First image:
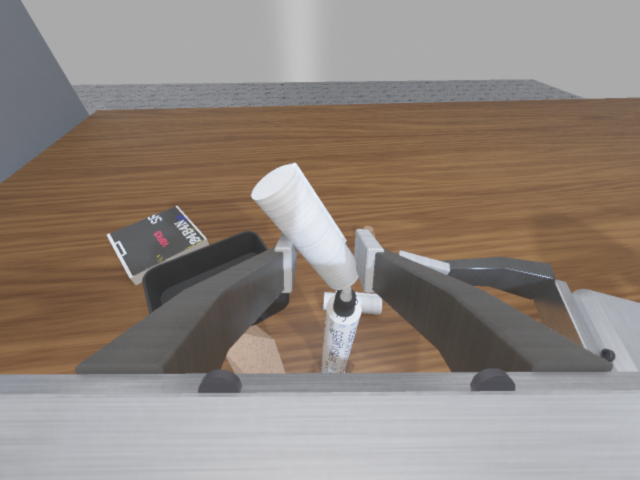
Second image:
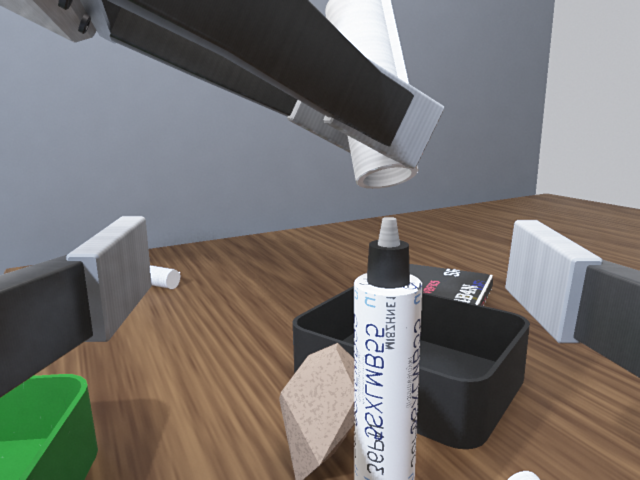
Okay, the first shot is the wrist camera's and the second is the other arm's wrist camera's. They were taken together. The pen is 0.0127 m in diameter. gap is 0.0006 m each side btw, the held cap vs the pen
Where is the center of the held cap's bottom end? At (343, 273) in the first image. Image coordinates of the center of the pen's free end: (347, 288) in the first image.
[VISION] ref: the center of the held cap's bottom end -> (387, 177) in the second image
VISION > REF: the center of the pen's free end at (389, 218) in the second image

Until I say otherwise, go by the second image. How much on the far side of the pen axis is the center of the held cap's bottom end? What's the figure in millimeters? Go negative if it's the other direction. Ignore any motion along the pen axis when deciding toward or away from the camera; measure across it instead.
3

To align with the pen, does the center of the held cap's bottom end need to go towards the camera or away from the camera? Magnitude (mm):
towards, 3 mm

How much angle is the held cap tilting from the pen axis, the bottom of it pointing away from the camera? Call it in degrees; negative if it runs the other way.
-28

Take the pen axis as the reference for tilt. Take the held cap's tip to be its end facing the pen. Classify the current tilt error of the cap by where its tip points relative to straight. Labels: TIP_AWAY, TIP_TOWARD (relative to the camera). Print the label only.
TIP_TOWARD

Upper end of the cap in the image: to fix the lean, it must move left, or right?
right

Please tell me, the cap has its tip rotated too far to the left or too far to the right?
Too far to the right.
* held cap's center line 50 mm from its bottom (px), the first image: (284, 197)
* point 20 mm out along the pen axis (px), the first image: (351, 263)
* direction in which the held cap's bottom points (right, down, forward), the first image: [0.48, 0.64, 0.60]
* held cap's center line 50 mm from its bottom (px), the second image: (357, 27)
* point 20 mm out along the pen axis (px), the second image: (390, 147)
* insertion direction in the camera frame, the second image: [0.02, 0.96, 0.26]
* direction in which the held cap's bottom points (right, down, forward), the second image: [0.15, 0.96, -0.24]
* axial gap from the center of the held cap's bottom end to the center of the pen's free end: 11 mm
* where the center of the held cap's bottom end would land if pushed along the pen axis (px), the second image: (386, 216)
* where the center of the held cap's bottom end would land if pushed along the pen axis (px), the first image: (341, 287)
